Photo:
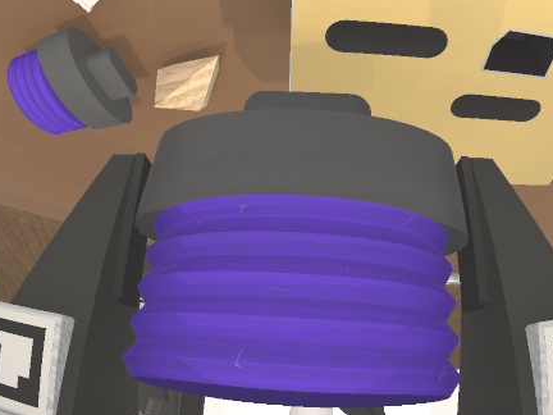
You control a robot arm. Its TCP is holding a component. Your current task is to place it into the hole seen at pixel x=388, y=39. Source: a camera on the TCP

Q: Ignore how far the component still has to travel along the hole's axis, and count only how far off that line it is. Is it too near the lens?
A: No
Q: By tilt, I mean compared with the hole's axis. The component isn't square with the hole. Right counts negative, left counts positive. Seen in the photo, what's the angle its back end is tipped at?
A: 2°
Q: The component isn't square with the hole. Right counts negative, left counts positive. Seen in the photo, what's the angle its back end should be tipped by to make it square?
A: -2°
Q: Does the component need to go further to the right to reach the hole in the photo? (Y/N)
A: Y
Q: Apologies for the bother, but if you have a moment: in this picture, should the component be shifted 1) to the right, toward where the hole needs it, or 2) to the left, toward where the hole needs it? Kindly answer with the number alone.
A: 1
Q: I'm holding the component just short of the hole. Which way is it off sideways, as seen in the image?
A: Left.
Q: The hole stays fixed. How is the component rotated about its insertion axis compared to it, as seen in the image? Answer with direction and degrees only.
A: counterclockwise 2 degrees
